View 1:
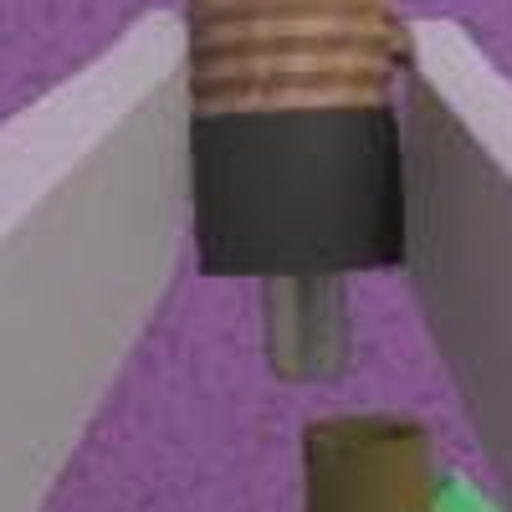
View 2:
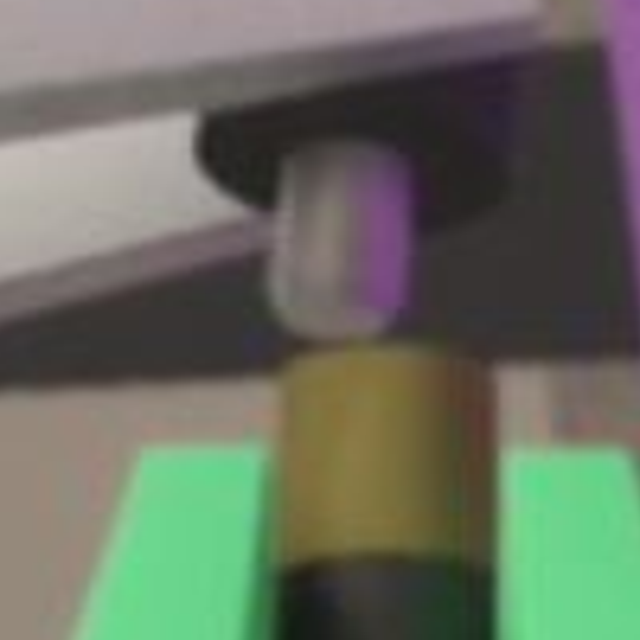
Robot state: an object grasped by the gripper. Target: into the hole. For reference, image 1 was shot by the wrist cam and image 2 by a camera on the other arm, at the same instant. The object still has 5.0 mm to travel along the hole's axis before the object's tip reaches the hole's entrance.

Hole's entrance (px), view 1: (366, 429)
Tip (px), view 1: (309, 379)
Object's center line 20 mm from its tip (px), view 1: (294, 143)
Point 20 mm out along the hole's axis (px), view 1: (358, 197)
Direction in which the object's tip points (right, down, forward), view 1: [0.06, 0.99, -0.15]
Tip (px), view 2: (332, 320)
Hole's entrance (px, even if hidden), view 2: (389, 381)
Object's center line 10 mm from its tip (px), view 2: (352, 156)
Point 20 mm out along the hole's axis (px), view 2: (395, 37)
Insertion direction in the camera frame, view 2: [0.00, 0.88, -0.47]
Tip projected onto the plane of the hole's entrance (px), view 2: (329, 409)
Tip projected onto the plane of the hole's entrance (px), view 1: (311, 439)

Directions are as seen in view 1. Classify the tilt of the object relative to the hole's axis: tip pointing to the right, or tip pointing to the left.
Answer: Right

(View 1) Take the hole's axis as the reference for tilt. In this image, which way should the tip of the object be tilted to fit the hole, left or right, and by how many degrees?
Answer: Left, 2 degrees

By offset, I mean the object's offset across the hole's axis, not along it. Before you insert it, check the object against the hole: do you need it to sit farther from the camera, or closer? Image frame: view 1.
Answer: Farther

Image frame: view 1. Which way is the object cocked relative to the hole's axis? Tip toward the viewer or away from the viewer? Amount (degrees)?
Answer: 5° toward

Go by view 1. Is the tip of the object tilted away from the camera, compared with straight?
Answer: No

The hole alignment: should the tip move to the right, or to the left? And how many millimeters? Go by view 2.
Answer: 3 mm right

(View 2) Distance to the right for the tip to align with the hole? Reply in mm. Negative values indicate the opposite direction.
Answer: 3

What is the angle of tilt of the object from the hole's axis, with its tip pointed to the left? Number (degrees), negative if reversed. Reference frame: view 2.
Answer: 5

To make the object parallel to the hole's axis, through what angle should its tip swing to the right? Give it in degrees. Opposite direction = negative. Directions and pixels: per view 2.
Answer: 5
